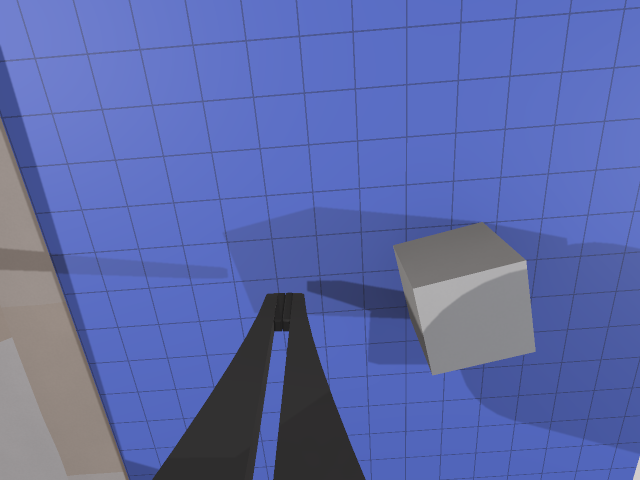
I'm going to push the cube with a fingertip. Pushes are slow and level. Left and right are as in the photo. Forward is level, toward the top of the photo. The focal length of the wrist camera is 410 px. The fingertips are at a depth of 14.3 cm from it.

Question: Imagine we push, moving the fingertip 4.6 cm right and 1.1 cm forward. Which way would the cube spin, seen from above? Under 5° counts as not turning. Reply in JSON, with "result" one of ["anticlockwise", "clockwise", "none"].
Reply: {"result": "clockwise"}
